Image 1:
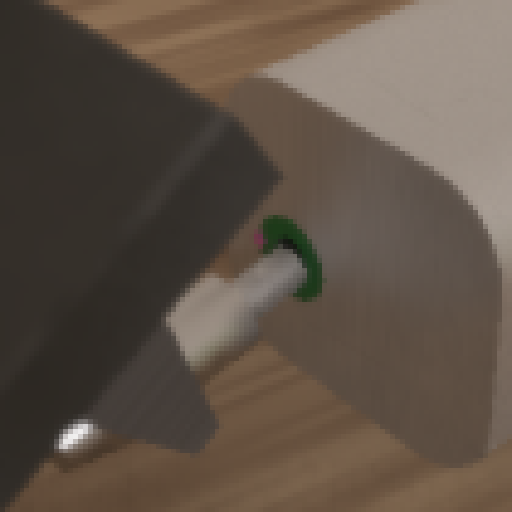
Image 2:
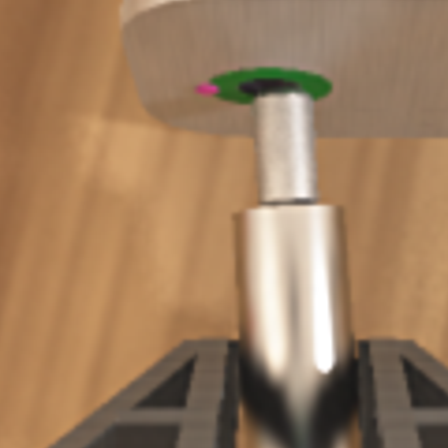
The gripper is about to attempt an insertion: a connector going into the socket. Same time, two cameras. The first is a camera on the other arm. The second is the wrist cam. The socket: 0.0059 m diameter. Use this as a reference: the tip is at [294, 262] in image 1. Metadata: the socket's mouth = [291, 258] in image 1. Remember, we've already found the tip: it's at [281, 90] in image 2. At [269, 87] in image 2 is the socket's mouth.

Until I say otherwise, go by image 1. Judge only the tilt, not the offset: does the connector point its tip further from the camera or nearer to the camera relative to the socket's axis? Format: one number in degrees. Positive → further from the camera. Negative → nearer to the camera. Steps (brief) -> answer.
If it were straight, the connector would be seen about 58° from end-on
It's seen about 61° from end-on
Its rear end leans 61 - 58 = 3° further from the camera, so its tip points nearer to the camera
Final answer: -3
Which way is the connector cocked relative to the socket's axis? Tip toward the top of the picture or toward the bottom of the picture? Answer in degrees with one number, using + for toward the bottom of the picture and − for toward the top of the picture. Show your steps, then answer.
Tip at [294, 262]
30 mm back along its center line: [107, 404]
If it were straight, that would be at [92, 373]
The difference has a component of 34.5 px toward the bottom of the picture
At about 8.99 px/mm, that's 34.5 / 8.99 = 3.8 mm
Its rear end leans asin(3.8 / 30) = 7° that way, so its tip points toward the top of the picture
Final answer: -7
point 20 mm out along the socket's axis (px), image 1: [161, 329]
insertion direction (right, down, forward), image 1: [0.71, -0.40, 0.58]
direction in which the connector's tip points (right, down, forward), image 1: [0.66, -0.52, 0.54]
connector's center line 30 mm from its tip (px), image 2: [301, 430]
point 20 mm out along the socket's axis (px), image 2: [268, 307]
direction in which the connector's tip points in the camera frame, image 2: [-0.06, -0.97, 0.23]
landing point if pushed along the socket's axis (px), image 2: [281, 86]
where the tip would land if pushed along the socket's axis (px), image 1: [297, 261]
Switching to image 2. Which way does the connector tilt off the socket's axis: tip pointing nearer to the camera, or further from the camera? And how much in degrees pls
nearer, 7°
